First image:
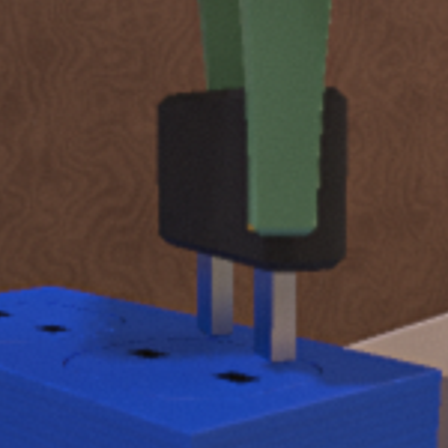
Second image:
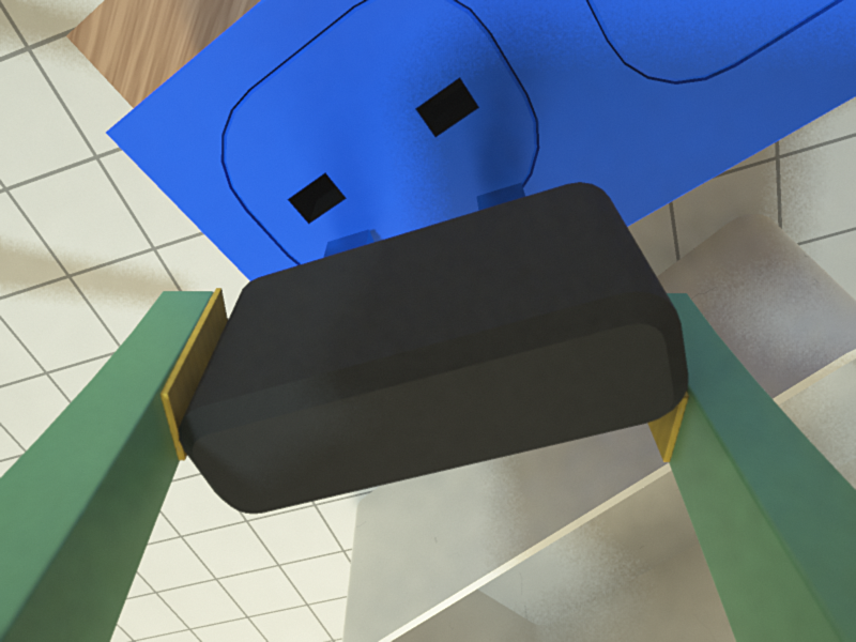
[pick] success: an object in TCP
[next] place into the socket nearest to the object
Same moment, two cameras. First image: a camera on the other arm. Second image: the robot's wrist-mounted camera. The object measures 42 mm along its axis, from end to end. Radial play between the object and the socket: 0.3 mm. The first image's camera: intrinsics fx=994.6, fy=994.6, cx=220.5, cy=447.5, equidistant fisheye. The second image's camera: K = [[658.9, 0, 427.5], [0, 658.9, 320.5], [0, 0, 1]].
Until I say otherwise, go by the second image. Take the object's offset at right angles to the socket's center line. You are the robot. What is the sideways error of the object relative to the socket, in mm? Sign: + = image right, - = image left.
+7 mm

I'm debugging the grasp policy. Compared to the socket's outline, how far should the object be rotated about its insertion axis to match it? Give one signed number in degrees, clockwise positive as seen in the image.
-17°

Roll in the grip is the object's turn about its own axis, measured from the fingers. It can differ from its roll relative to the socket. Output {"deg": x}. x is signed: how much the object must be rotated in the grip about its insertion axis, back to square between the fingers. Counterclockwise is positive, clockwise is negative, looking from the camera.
{"deg": -19}

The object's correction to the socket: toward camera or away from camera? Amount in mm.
Toward camera, 9 mm.
